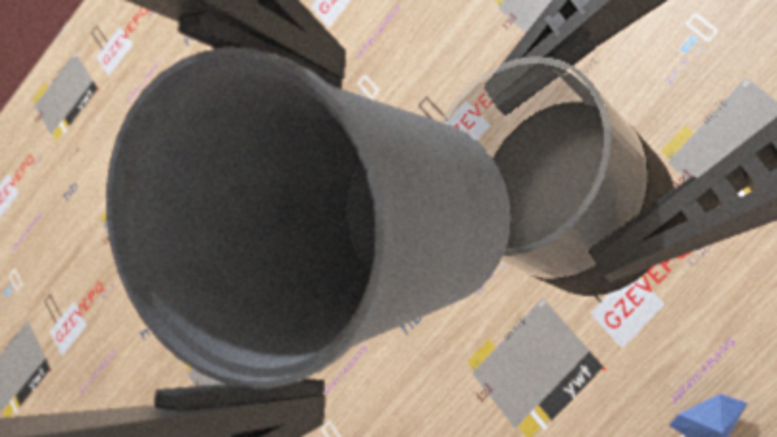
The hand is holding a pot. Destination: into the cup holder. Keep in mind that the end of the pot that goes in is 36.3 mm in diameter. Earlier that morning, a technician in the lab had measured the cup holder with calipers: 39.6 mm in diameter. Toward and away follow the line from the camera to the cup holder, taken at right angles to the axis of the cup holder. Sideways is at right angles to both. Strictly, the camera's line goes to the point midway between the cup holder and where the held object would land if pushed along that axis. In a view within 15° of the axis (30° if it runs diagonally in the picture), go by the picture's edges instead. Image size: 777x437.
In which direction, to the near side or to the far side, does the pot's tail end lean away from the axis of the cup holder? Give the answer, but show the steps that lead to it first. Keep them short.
Leading end at [425, 215]
30 mm back along its center line: [325, 219]
If it were straight, that would be at [310, 160]
The difference has a component of 34.0 px to the near side
At about 4.64 px/mm, that's 34.0 / 4.64 = 7.3 mm
Its tail end leans asin(7.3 / 30) = 14° that way, so its leading end points to the far side
=> near side
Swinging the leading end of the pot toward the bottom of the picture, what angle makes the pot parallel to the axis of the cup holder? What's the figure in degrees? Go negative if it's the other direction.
13
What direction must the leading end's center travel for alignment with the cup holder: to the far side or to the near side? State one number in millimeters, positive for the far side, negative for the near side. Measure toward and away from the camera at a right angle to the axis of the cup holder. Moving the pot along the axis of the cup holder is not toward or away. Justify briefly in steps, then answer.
Leading end at [425, 215], cup holder at [514, 154]
Gap along the axis ≈ 9.6 mm
Pushed straight in, it lands at [453, 228]
Its miss has a component of 16.1 px to the far side
Scale that way ≈ 3.96 px/mm
Offset = 16.1 / 3.96 = 4.1 mm
=> -4.1
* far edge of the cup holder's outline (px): [448, 118]
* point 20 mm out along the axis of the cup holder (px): [459, 113]
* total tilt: 19 deg
